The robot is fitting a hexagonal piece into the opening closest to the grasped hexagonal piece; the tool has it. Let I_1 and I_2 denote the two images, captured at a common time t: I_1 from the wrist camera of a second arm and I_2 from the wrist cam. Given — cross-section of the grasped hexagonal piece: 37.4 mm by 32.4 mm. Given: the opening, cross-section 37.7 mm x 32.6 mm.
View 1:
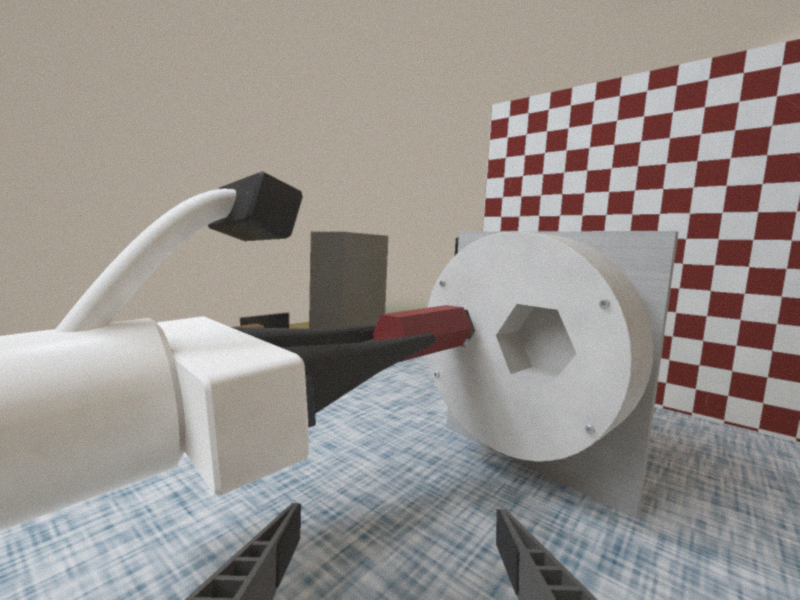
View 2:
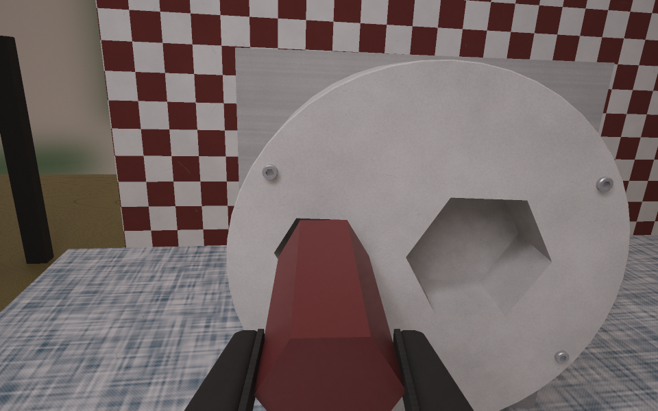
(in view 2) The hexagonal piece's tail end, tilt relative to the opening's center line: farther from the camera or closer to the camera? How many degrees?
Farther, 1°

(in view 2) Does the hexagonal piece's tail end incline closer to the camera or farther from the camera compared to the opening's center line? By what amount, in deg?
Farther, 1°

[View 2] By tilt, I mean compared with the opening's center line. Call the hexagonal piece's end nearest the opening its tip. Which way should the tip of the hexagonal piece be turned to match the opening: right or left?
Right

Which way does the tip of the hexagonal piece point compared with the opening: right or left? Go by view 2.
Left

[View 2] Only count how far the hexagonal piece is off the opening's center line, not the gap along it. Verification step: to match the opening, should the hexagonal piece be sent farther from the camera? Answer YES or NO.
YES

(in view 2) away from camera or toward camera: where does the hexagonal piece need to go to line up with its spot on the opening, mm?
away from camera, 3 mm

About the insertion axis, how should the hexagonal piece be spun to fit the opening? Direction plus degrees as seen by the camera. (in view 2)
CW 2°

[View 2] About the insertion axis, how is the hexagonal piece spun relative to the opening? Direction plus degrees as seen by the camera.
CCW 2°
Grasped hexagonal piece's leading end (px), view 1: (454,324)
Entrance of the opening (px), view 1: (457,326)
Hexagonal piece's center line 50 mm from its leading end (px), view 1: (413,333)
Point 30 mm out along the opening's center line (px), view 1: (434,330)
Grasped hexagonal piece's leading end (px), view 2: (323,256)
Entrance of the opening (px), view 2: (317,254)
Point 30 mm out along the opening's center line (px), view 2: (315,288)
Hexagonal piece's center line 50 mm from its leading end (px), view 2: (327,331)
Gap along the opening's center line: 9 mm
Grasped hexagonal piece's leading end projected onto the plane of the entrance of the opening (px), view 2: (324,248)
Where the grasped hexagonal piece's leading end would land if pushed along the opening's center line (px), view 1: (460,323)
